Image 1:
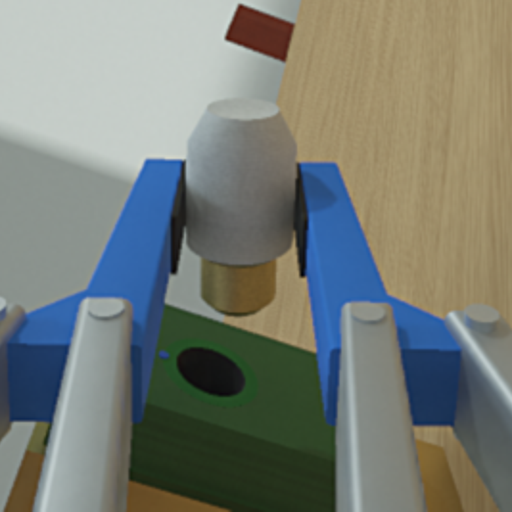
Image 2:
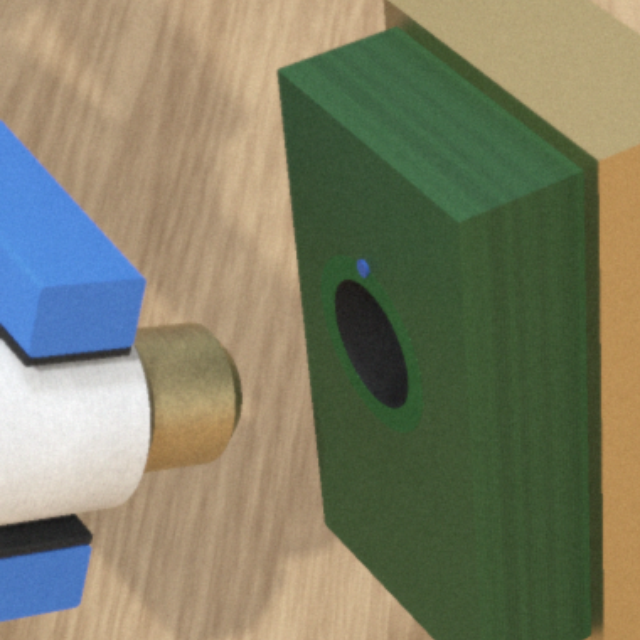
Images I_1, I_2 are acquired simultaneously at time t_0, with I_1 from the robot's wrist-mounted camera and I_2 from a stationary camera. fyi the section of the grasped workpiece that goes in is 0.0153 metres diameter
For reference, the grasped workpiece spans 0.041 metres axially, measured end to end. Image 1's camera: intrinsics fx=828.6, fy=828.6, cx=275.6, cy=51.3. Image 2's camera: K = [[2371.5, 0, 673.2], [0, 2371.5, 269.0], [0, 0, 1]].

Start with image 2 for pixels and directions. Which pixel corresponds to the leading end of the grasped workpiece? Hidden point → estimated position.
(215, 390)

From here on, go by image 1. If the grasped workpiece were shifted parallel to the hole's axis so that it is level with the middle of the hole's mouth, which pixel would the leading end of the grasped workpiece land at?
(207, 376)

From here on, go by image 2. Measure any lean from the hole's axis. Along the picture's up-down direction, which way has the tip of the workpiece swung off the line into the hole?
Downward

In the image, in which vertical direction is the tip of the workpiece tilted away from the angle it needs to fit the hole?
Down

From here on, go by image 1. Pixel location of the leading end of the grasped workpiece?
(237, 302)

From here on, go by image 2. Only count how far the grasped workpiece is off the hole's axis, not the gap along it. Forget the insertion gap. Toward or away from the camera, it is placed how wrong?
Too far away from the camera

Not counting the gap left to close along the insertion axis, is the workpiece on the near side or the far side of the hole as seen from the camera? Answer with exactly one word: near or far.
far

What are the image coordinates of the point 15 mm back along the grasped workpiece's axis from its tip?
(89, 406)

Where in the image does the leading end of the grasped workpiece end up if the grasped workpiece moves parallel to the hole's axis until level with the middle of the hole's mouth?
(360, 328)

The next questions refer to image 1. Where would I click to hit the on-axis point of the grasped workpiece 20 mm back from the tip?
(240, 211)

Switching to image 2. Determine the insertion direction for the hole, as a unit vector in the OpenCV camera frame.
[0.79, -0.36, 0.49]

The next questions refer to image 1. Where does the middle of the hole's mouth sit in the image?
(210, 371)

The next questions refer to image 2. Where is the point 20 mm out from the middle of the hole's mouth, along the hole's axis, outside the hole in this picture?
(211, 413)

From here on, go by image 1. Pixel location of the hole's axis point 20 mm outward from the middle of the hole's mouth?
(244, 290)

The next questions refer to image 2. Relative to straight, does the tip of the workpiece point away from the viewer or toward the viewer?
away

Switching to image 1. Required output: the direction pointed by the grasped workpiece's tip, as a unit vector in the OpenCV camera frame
[-0.04, 0.97, 0.23]

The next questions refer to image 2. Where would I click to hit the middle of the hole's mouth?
(371, 344)

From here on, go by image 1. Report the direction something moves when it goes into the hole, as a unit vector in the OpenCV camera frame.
[-0.36, 0.91, 0.21]

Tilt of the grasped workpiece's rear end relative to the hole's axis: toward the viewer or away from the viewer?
toward
